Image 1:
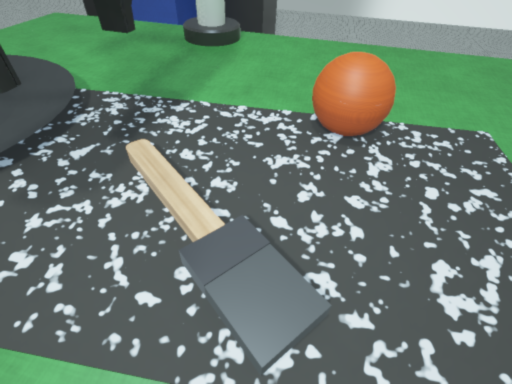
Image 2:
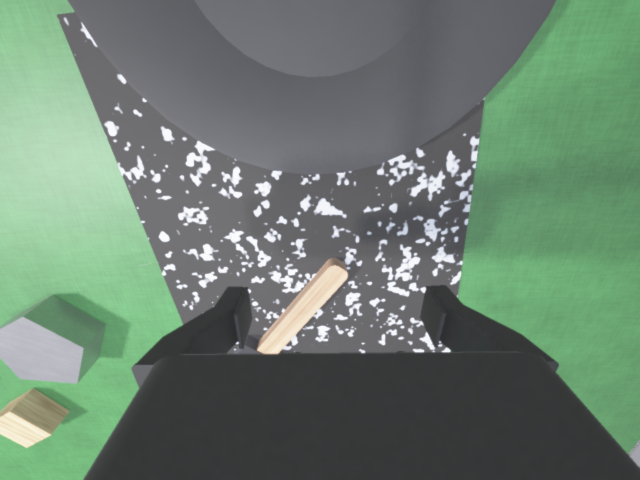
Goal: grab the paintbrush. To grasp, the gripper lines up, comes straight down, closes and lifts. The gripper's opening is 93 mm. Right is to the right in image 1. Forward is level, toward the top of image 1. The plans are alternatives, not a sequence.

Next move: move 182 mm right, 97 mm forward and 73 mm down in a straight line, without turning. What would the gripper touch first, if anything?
The ball

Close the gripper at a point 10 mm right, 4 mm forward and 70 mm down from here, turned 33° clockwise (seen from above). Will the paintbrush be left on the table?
Yes

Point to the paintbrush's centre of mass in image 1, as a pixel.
(209, 234)

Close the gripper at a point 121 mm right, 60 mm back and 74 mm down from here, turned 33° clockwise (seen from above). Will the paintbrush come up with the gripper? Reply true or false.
false

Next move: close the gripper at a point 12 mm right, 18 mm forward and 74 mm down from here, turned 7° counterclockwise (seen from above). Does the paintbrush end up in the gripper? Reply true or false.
false

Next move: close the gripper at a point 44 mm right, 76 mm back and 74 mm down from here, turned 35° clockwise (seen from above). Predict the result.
It's held firmly, and lifts cleanly.

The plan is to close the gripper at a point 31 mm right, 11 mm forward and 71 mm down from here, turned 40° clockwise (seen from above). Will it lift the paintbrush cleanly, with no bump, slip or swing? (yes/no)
yes

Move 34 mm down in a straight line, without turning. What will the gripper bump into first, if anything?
Nothing

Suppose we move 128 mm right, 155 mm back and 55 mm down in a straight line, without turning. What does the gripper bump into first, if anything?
Nothing

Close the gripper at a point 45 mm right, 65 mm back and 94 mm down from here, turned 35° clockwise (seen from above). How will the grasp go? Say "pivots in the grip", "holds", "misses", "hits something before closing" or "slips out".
hits something before closing

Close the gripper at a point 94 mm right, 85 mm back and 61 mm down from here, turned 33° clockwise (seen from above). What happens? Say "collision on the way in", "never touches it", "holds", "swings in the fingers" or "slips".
never touches it

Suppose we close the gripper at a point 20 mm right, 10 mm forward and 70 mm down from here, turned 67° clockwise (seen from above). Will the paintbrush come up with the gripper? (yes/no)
no
